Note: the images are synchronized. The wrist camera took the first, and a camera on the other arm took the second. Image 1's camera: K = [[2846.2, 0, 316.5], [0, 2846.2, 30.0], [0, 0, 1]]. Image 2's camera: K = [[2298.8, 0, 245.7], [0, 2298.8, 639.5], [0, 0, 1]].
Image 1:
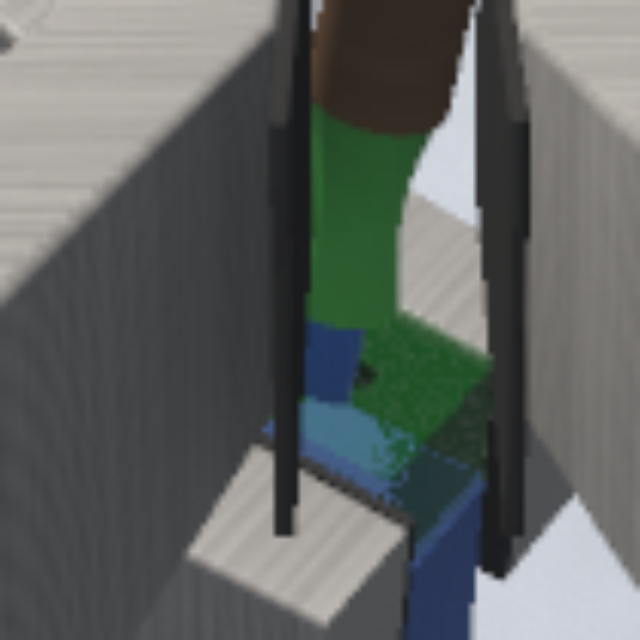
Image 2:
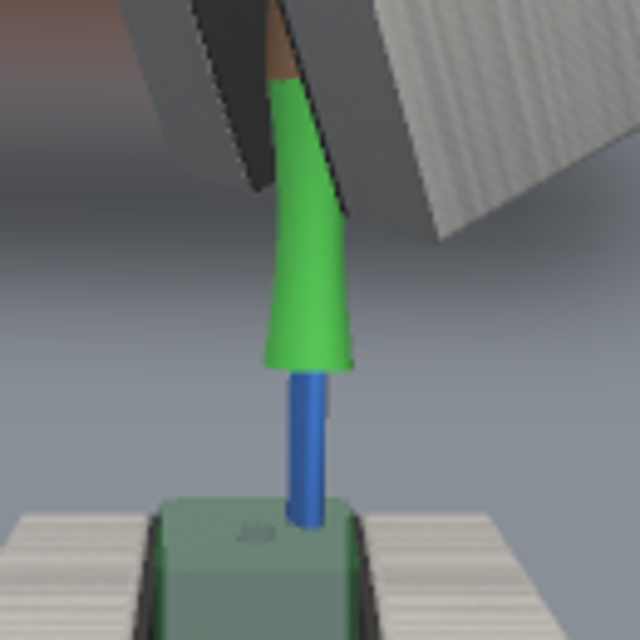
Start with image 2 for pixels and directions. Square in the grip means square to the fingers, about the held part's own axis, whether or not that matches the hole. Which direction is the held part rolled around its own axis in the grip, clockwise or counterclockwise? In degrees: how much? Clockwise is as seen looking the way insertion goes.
clockwise, 13.7°

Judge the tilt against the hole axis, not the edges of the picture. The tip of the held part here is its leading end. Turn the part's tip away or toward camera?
away

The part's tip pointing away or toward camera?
toward

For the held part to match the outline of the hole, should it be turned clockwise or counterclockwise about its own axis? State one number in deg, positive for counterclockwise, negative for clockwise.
-20.8

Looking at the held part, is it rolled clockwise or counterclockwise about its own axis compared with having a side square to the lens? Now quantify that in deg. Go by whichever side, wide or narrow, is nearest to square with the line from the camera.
Unclear from this view: somewhere between 6.0° counterclockwise and 43.0° counterclockwise. A closer look or another angle would help.
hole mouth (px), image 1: (344, 365)
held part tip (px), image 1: (318, 392)
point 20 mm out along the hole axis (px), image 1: (351, 128)
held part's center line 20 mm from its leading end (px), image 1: (361, 179)
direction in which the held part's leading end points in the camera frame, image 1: [-0.12, 0.69, 0.72]
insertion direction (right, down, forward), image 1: [-0.02, 0.76, 0.66]
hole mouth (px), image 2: (256, 532)
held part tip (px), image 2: (304, 525)
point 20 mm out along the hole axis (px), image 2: (256, 211)
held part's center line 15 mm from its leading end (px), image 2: (310, 283)
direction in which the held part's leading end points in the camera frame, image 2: [-0.02, 0.98, 0.21]
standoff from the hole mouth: 0.4 mm
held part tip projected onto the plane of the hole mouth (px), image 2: (304, 531)
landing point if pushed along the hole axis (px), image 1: (318, 396)

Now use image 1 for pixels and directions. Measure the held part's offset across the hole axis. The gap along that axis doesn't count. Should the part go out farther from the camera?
Yes

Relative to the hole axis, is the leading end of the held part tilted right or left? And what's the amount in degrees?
left, 6.0°

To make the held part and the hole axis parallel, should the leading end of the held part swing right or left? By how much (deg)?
right, 6.0°

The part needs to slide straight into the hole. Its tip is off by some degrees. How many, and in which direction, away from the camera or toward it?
5.1 degrees, away from the camera.

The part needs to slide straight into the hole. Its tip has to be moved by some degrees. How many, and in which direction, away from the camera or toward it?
5.1 degrees, toward the camera.
